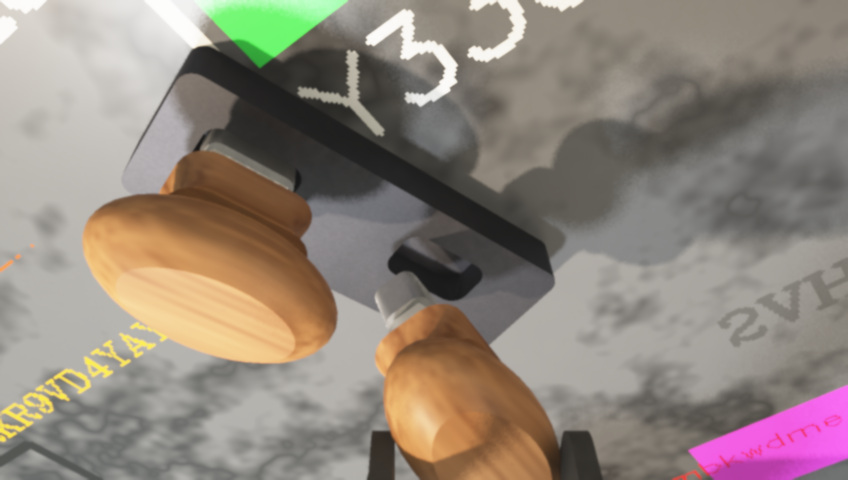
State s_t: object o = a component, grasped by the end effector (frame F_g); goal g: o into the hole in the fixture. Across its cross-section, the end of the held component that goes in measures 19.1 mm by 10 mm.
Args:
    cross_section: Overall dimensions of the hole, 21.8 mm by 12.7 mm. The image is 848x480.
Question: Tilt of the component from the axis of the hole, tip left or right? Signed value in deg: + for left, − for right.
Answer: 14

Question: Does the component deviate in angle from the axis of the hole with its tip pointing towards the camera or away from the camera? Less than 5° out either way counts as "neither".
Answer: away

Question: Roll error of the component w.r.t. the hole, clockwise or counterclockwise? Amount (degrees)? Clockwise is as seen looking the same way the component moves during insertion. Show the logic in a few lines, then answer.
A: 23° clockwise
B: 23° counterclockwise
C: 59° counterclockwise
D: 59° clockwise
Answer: Across its tip, its midline runs from (394, 319) to (429, 294)
Matched to the hole, that would run from (400, 323) to (424, 289)
So it's rolled about 23° clockwise
=> A

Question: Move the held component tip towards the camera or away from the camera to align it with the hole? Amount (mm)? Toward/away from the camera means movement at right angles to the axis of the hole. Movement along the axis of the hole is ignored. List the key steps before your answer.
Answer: Tip at (412, 307), hole at (435, 270)
Gap along the axis ≈ 10.8 mm
Pushed straight in, it lands at (410, 273)
Its miss has a component of 2.0 px away from the camera
Scale that way ≈ 3.23 px/mm
Offset = 2.0 / 3.23 = 0.6 mm
=> towards, 0.6 mm
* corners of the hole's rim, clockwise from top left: (413, 231), (489, 273), (455, 305), (380, 267)
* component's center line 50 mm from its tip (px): (494, 470)
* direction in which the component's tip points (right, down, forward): [-0.27, -0.44, 0.86]
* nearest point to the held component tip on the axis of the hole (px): (438, 303)
